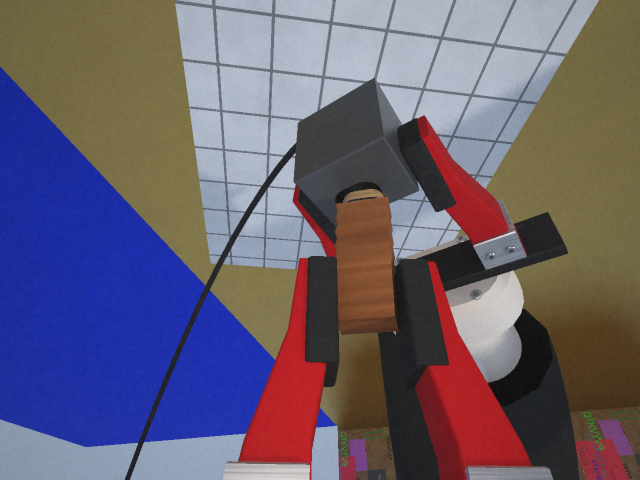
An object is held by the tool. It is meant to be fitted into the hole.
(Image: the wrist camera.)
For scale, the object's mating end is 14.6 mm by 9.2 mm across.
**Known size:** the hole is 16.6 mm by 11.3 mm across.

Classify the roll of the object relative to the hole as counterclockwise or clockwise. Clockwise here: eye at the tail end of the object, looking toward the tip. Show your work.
Across its tip, its midline runs from (345, 201) to (382, 195)
Matched to the hole, that would run from (347, 204) to (380, 191)
So it's rolled about 19° clockwise
Answer: Clockwise
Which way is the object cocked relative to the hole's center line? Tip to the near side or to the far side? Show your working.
If it were straight, the object would be seen about 44° from end-on
It's seen about 47° from end-on
Its tail end leans 47 - 44 = 3° to the far side, so its tip points to the near side
Answer: Near side
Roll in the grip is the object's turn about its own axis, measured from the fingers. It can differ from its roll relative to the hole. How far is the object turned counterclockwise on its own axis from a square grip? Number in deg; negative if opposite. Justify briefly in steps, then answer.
Across its tip, its midline runs from (345, 201) to (382, 195)
Square in the fingers, that would run from (344, 197) to (382, 199)
So it's rolled about 17° counterclockwise
Answer: 17
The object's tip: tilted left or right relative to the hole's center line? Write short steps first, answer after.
Tip at (363, 198)
30 mm back along its center line: (365, 268)
If it were straight, that would be at (369, 265)
The difference has a component of 4.4 px left
At about 3.19 px/mm, that's 4.4 / 3.19 = 1.4 mm
Its tail end leans asin(1.4 / 30) = 3° that way, so its tip points right
Answer: Right
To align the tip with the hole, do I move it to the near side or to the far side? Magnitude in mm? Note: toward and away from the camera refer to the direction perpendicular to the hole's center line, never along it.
1.2 mm to the far side
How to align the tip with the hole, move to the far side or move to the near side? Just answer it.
Far side
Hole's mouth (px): (358, 197)
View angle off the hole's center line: 44 degrees
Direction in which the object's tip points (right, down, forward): [0.05, -0.80, 0.60]
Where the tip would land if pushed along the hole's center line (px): (363, 194)
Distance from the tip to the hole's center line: 2.3 mm
